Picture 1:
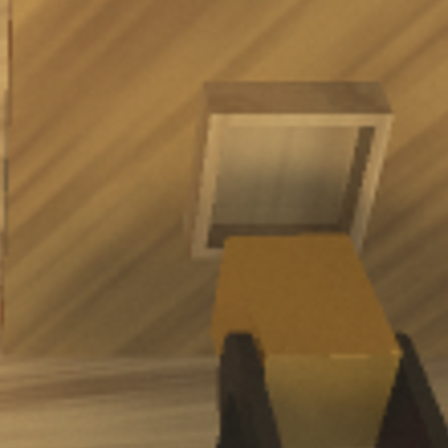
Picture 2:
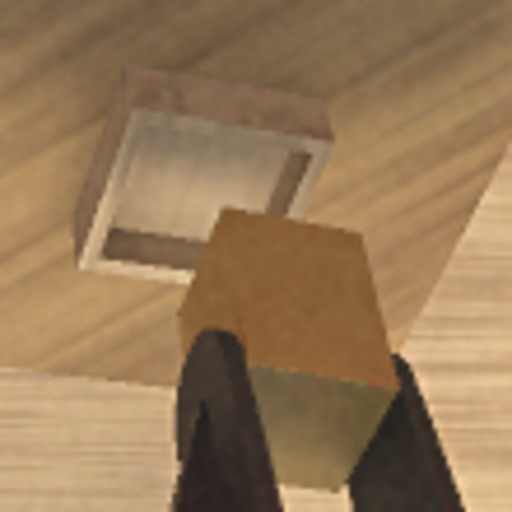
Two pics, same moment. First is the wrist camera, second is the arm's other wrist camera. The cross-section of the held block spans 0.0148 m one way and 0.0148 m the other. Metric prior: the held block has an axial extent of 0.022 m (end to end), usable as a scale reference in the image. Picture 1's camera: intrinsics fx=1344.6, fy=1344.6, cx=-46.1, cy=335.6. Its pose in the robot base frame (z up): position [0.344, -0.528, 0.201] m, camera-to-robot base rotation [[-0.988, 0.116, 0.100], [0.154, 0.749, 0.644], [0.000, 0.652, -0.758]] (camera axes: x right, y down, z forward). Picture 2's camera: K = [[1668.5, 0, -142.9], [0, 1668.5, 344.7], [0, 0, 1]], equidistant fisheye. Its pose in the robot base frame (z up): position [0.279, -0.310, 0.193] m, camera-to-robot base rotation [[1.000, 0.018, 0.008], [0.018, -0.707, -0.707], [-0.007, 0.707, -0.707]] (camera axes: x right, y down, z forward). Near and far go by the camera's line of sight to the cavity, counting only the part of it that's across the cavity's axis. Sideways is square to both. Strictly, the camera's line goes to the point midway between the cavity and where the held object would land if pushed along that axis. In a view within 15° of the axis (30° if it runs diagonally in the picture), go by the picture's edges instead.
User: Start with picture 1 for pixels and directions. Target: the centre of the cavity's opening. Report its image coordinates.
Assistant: (287, 189)

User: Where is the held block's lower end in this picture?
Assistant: (276, 283)

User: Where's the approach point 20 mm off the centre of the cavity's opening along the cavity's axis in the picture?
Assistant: (319, 286)

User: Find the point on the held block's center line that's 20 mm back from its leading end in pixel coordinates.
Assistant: (318, 395)

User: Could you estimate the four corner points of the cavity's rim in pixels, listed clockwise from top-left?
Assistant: (224, 126), (376, 126), (347, 248), (205, 248)

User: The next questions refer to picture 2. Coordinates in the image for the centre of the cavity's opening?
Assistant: (204, 206)

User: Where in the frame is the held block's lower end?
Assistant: (268, 273)

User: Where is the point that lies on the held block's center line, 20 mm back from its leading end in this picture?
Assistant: (294, 418)

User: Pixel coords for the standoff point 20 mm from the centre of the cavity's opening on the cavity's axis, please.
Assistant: (233, 337)

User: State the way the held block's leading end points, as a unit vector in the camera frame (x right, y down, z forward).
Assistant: [0.06, -0.70, 0.71]

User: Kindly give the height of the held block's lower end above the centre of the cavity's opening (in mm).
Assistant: 14 mm

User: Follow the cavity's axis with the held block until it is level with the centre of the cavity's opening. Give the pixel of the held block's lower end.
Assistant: (245, 182)

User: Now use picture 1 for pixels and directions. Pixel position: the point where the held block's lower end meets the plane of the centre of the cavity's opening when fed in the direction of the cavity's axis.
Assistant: (257, 215)

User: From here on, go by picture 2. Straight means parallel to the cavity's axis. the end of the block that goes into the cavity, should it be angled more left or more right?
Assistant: left

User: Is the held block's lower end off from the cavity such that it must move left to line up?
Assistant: yes
